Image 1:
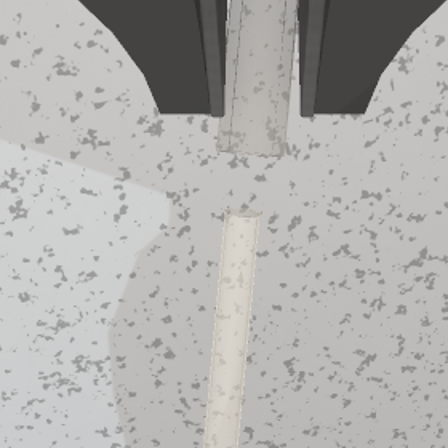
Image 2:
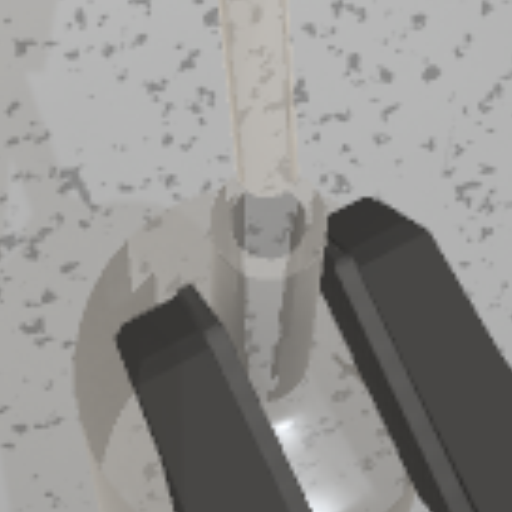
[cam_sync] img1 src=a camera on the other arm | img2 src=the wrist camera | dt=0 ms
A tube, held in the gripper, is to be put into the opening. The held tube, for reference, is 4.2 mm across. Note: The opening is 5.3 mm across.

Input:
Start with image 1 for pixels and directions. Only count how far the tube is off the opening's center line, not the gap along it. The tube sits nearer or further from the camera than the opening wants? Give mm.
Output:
Further, 1.1 mm.
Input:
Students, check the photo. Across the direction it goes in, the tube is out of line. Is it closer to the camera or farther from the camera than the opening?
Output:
Farther
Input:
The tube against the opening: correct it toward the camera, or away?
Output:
toward the camera
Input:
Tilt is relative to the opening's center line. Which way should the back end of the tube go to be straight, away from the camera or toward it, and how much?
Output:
Toward the camera, 8 degrees.
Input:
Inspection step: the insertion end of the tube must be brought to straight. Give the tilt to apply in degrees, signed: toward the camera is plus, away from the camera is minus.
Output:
-8°
